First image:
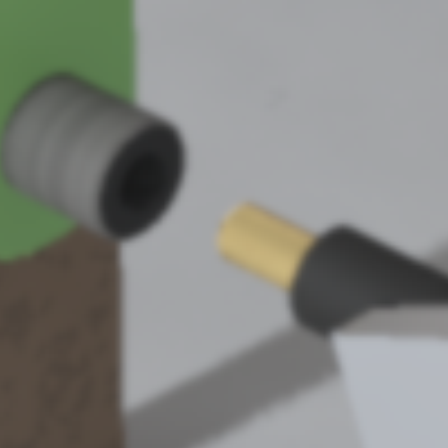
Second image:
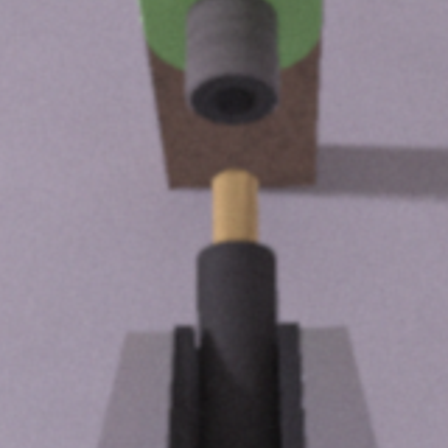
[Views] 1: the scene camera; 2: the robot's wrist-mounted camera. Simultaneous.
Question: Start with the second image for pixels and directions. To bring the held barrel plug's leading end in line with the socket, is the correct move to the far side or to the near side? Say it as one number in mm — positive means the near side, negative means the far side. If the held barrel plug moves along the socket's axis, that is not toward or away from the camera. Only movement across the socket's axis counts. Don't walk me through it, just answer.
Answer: 0.0
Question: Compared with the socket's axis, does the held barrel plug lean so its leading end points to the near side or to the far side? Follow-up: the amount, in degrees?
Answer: 0 degrees
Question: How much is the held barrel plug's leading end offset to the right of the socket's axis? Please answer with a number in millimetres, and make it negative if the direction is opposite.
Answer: 0.0
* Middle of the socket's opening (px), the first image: [142, 182]
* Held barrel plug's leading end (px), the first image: [233, 228]
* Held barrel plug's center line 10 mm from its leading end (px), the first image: [318, 271]
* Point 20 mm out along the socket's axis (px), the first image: [310, 267]
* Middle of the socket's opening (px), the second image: [233, 100]
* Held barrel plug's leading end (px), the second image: [235, 177]
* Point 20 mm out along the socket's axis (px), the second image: [236, 244]
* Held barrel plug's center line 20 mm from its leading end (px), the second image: [237, 328]
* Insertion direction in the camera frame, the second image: [-0.03, -0.94, 0.34]
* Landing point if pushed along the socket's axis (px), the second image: [233, 100]
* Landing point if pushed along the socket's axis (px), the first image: [142, 182]
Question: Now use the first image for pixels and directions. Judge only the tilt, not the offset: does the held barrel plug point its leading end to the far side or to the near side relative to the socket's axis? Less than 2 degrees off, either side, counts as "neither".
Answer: neither
